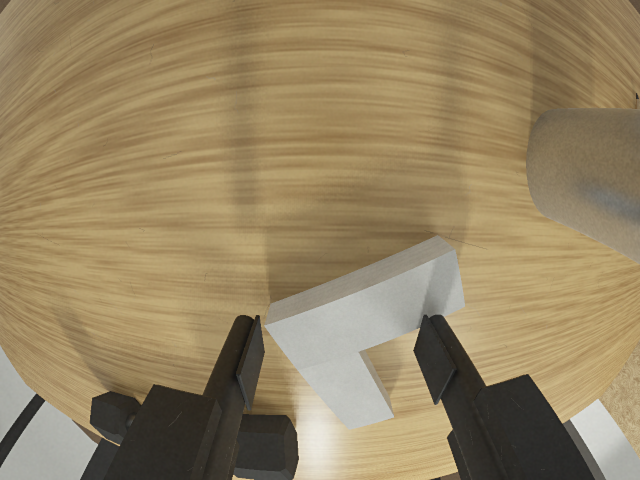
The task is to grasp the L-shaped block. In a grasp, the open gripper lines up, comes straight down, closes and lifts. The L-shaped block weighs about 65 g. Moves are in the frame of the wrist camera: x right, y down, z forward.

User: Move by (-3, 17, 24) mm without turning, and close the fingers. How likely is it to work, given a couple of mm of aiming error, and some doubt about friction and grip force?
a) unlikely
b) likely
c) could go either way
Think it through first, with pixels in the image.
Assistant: Open fingertips: (268, 348) and (392, 348)
Their height above the table: 2 mm
Way in: clear.
The fingers overlap it by 14 mm from their tips.
Width at the pads: 41 mm
Once gripped, the pads press on it about 5° from head-on.
Weight: about 65 g
Center of mass: (359, 351), 15 mm horizontally from the middle of where it's gripped
The pads can hold that.
Answer: b

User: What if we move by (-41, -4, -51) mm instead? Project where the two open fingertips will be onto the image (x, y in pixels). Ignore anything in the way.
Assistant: (91, 360) and (321, 406)

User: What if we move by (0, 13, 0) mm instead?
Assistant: (264, 361) and (415, 359)

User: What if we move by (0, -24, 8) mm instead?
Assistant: (264, 273) and (415, 275)
